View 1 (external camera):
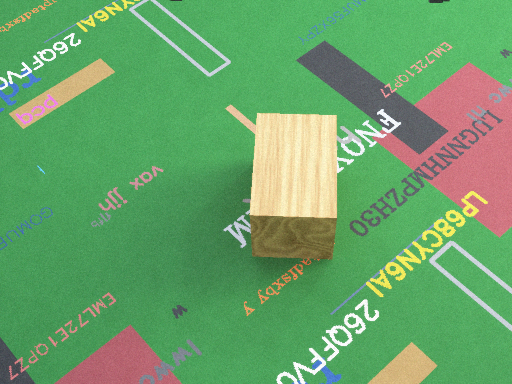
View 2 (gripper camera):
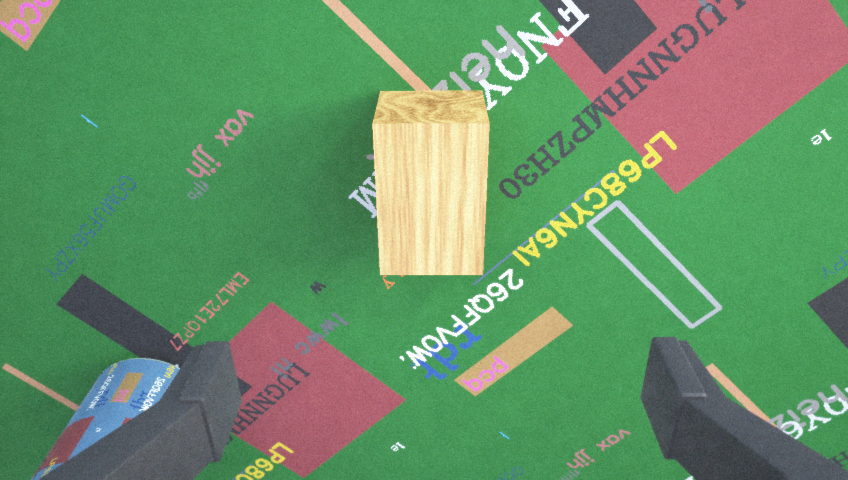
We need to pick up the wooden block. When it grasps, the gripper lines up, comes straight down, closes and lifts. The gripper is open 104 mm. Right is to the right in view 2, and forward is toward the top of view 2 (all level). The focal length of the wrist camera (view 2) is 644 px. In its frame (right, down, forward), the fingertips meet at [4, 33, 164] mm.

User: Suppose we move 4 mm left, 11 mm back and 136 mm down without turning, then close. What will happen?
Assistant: It's held firmly, and lifts cleanly.

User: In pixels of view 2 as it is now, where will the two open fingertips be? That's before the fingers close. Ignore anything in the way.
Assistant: [310, 185] and [544, 181]

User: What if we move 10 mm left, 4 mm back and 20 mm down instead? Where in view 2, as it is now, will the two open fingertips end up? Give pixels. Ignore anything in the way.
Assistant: [224, 335] and [588, 331]

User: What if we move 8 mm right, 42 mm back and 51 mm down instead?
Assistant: [314, 366] and [607, 363]

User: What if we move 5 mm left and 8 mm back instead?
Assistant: [222, 394] and [621, 391]

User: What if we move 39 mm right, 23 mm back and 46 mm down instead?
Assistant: [398, 334] and [711, 330]

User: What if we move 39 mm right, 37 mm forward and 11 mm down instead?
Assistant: [386, 226] and [822, 220]

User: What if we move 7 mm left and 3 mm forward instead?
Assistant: [208, 361] and [621, 357]
